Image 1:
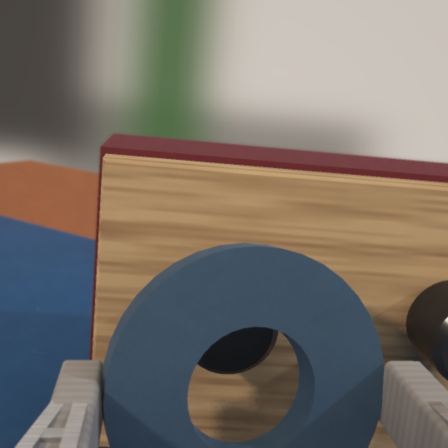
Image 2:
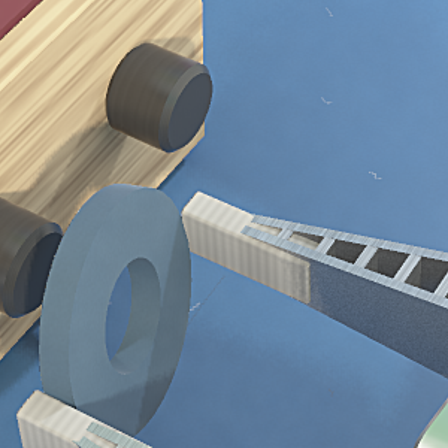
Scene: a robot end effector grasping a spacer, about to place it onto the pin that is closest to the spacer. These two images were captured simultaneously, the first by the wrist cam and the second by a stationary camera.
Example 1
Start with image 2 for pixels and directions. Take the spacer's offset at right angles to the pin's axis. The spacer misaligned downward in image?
Yes
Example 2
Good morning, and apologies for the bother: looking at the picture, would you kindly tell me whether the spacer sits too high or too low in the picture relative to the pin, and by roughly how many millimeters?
Too low, by 1 mm
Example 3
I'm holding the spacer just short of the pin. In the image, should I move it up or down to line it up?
up
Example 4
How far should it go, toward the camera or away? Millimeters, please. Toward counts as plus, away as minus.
+2 mm
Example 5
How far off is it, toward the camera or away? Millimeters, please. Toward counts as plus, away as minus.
-2 mm
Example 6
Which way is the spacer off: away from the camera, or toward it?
away
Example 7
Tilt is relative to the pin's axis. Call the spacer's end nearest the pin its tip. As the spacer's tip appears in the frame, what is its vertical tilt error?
Tip tilted down
